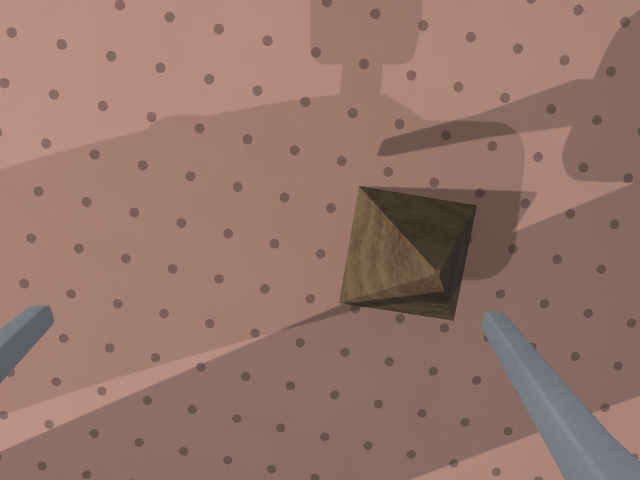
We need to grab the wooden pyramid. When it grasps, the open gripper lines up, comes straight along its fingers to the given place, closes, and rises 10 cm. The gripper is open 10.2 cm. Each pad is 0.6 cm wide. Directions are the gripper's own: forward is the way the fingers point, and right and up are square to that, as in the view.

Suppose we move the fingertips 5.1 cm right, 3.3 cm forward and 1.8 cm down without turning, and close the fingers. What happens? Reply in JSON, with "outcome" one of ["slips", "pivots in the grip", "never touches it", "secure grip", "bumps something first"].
{"outcome": "never touches it"}

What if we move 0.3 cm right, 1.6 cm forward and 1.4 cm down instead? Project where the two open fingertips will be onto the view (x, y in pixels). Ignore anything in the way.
(109, 321) and (464, 325)
